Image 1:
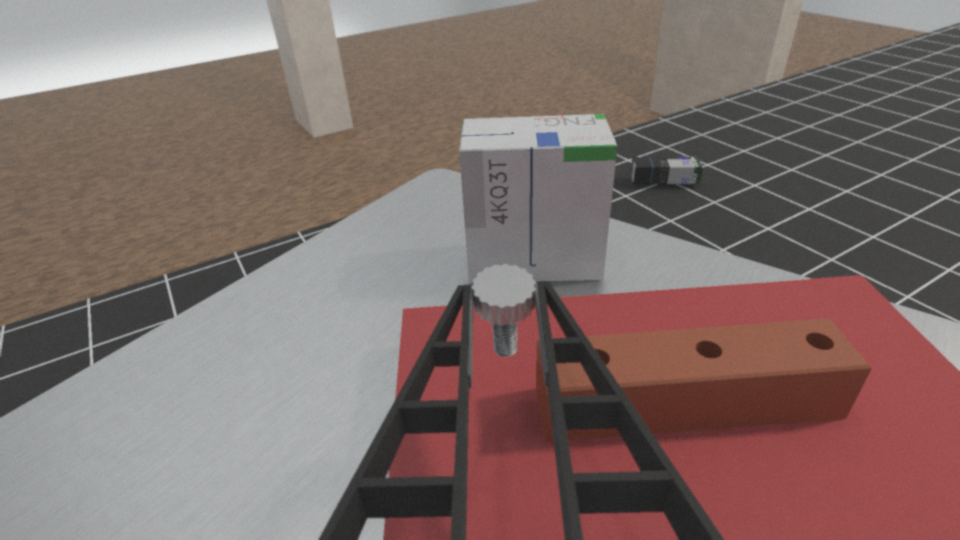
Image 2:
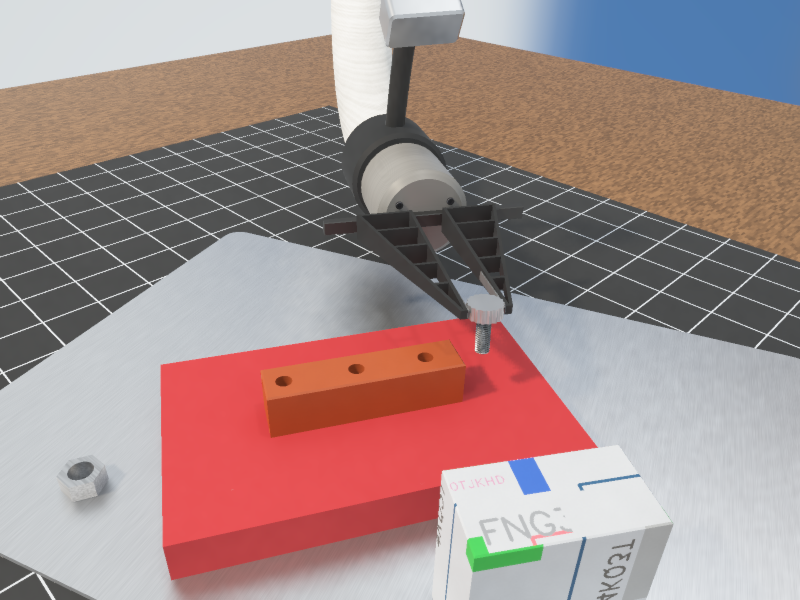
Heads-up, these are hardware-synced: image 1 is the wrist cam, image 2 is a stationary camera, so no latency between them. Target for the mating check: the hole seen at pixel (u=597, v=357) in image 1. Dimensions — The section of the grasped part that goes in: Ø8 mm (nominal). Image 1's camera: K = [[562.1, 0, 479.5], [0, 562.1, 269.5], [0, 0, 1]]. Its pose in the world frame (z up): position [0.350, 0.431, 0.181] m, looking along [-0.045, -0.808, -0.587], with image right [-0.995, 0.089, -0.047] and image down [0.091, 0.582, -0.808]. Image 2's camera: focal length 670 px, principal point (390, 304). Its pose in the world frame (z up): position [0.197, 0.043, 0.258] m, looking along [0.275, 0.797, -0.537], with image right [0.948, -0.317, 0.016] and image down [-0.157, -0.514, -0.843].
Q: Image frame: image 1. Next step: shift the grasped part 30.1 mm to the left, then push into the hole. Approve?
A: No. That move goes the wrong way. Swing the grasped part's tail end 4.7° further from the camera, pivoting on its leading end. Move the grasped part 30.1 mm to the right. Then push it straight in.

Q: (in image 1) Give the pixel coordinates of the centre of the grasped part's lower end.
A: (505, 348)

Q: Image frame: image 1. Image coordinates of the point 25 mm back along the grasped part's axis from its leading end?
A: (504, 293)

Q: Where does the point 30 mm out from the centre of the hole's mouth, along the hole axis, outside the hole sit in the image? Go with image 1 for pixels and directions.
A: (604, 285)

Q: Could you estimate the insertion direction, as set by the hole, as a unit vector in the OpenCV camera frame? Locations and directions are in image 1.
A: [0.05, 0.81, 0.59]

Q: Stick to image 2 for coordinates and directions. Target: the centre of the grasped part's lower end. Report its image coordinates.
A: (482, 350)

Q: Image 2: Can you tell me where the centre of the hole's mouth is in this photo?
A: (425, 357)

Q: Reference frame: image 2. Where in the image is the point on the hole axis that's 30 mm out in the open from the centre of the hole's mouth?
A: (427, 309)

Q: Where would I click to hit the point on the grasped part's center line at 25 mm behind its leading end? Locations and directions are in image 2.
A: (484, 308)

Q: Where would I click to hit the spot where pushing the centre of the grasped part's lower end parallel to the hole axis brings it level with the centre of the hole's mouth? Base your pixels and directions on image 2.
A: (481, 353)

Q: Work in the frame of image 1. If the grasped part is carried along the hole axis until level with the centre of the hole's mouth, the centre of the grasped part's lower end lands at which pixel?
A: (505, 353)

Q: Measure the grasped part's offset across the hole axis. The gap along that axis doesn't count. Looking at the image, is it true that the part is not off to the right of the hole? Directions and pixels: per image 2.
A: No

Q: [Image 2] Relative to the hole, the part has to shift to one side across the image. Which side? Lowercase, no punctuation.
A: left
